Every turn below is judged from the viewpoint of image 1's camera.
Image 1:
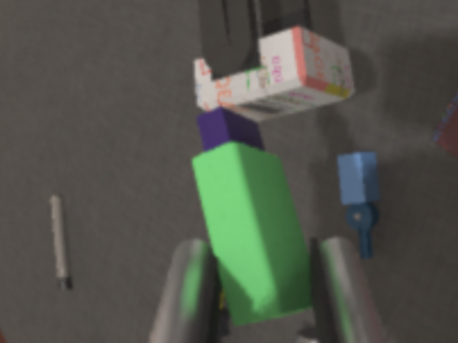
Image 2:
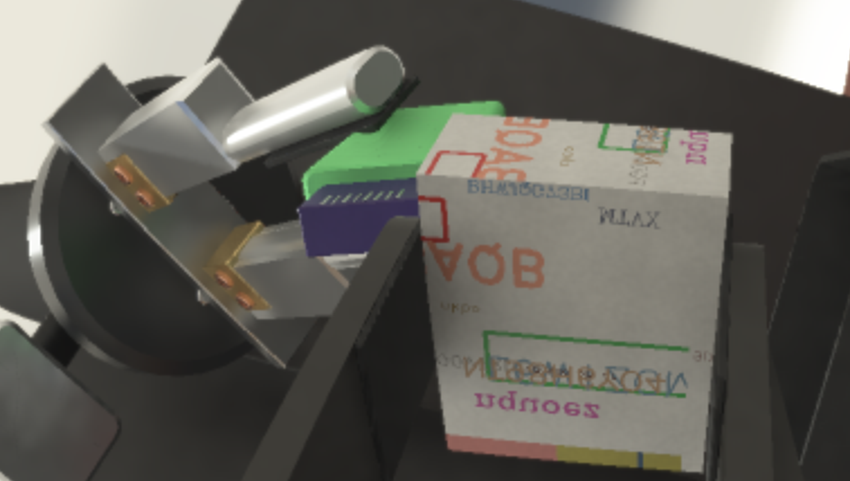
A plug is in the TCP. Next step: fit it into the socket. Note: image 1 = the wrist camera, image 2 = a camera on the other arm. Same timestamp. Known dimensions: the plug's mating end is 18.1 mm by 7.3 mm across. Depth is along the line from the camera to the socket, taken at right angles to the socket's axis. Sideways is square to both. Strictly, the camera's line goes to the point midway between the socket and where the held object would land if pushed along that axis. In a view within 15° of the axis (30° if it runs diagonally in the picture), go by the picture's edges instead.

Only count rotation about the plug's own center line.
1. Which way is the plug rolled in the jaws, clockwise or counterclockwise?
Counterclockwise
